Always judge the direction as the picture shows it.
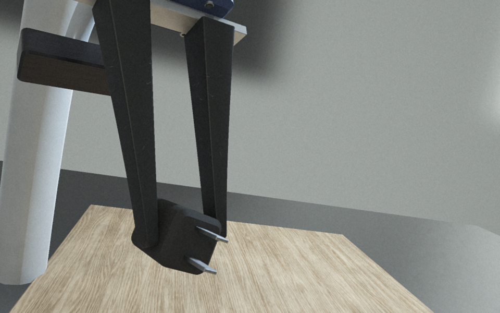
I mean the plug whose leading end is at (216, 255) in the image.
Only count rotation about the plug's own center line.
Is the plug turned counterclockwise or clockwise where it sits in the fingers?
Clockwise
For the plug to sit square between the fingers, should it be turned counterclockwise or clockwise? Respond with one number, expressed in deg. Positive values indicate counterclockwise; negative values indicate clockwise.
18.6
